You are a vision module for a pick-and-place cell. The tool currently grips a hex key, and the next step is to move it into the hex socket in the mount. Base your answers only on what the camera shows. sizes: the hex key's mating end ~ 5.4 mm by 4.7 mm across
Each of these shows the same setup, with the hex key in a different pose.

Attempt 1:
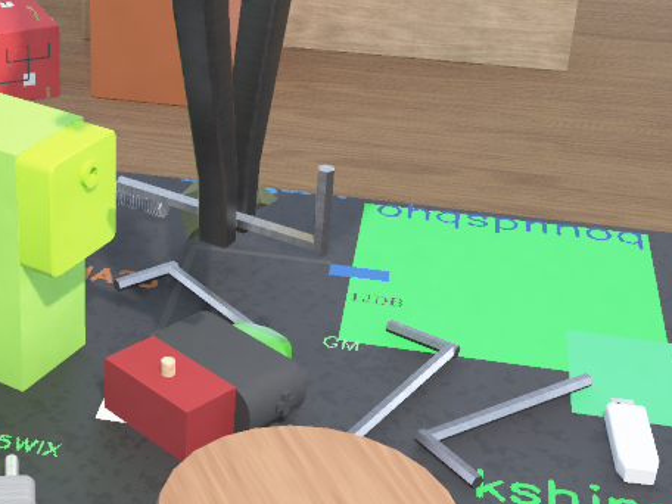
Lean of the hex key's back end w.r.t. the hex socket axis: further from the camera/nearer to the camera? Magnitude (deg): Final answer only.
0 degrees

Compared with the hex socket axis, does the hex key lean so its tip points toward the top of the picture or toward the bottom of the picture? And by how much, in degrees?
0 degrees

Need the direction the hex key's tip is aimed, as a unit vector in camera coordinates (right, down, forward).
[-0.81, -0.25, 0.53]

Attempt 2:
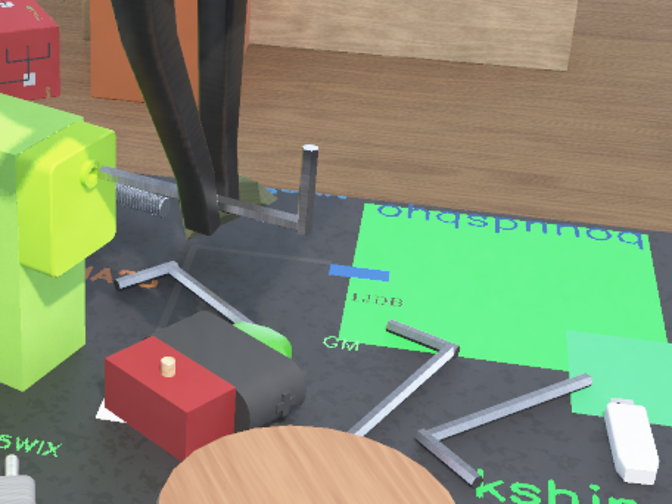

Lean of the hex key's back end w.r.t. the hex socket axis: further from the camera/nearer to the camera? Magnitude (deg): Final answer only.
further, 3 degrees

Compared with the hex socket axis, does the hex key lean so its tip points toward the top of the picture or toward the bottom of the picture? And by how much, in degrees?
down, 2 degrees

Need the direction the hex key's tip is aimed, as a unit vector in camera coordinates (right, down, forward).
[-0.84, -0.22, 0.49]

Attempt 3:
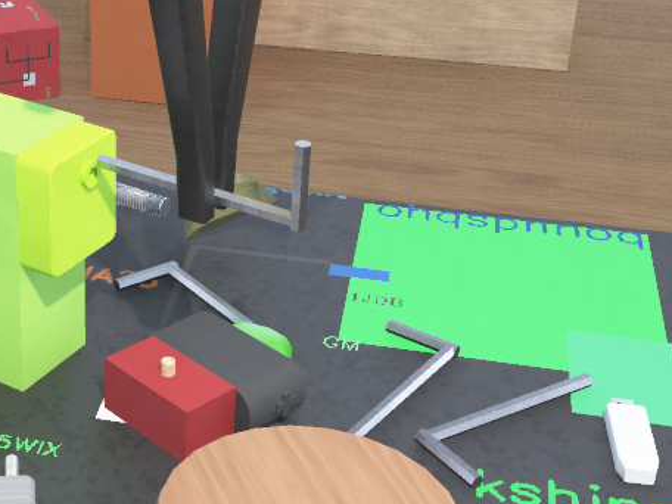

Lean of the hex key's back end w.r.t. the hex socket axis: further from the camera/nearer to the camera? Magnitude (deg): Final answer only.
0 degrees

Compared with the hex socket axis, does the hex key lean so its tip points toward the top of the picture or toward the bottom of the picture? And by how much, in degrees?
0 degrees

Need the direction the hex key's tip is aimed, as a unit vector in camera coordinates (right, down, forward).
[-0.81, -0.25, 0.53]

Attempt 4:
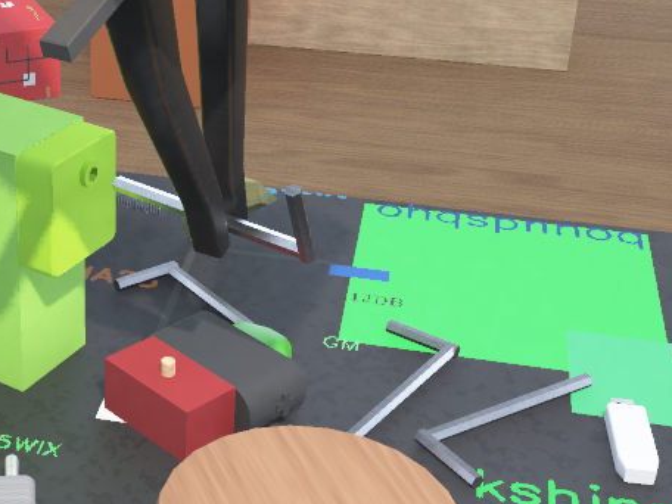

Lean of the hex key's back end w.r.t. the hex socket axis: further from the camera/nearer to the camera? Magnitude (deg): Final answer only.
nearer, 5 degrees

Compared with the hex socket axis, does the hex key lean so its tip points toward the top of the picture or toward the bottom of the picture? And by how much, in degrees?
up, 2 degrees

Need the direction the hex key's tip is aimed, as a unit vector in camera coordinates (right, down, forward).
[-0.76, -0.28, 0.59]

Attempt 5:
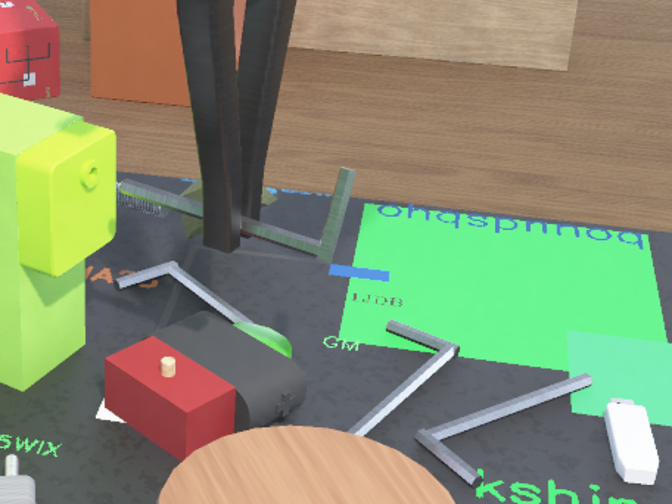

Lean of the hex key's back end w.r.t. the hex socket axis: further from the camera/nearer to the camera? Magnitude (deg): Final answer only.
0 degrees

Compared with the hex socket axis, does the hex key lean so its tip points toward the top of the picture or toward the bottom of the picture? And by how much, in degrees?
up, 1 degree

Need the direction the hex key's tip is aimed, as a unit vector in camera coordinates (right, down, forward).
[-0.81, -0.27, 0.52]

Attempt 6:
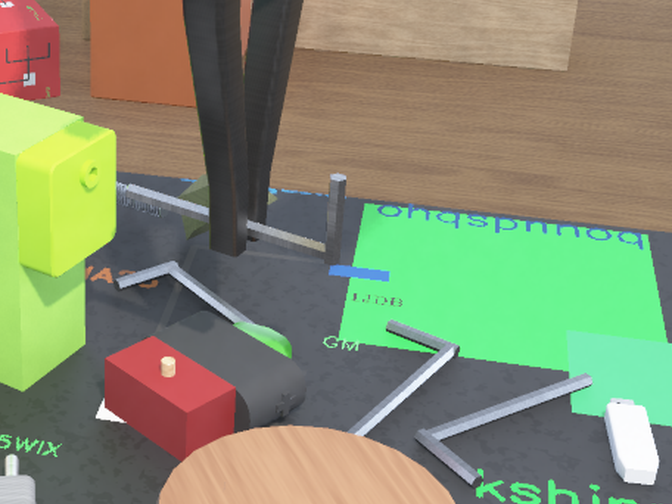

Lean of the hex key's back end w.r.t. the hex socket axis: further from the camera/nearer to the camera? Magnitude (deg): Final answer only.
0 degrees

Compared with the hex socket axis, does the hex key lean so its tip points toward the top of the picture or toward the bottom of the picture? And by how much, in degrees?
0 degrees

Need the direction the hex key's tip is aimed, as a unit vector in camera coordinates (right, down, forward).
[-0.81, -0.25, 0.53]
